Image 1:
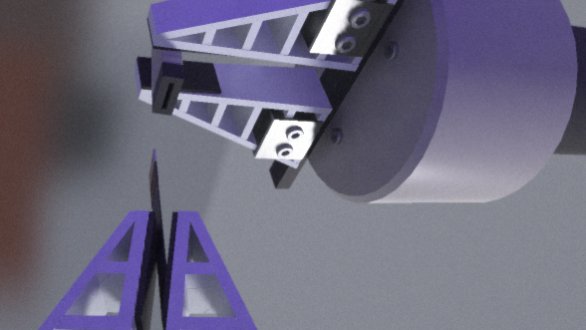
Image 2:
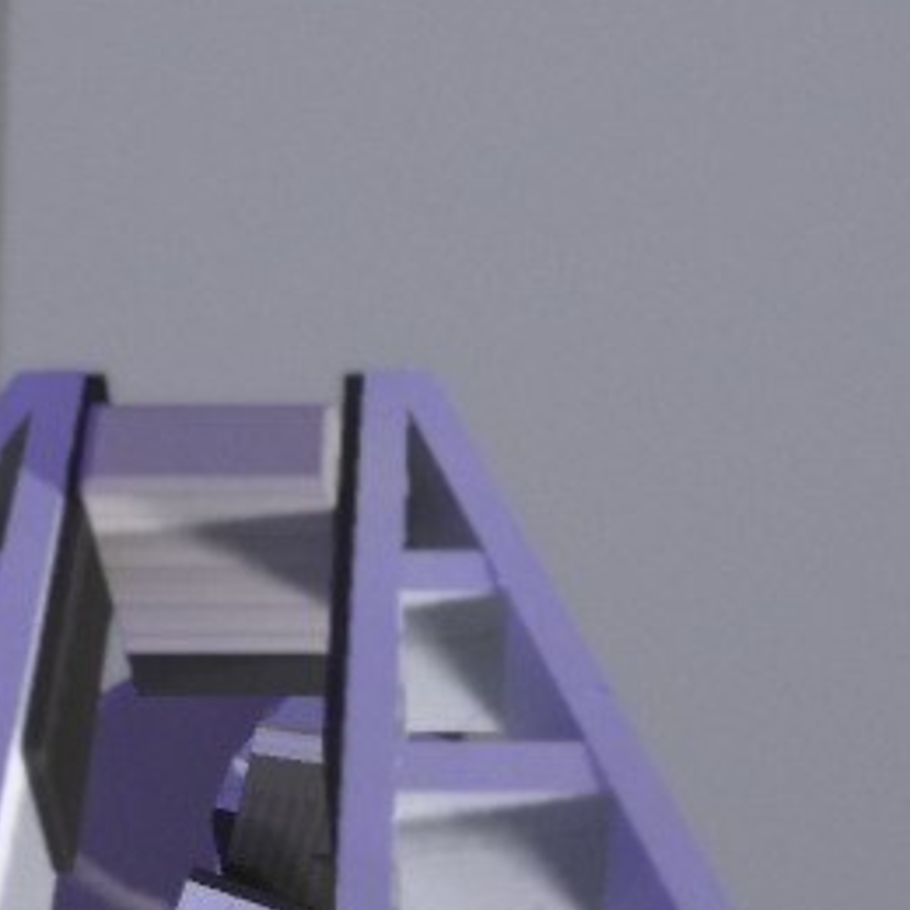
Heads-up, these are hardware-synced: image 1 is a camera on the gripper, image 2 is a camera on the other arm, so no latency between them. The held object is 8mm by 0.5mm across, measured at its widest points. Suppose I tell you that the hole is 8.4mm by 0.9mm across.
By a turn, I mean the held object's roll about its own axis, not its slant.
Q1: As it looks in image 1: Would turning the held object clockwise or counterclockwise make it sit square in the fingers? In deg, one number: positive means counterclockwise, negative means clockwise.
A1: 11.4
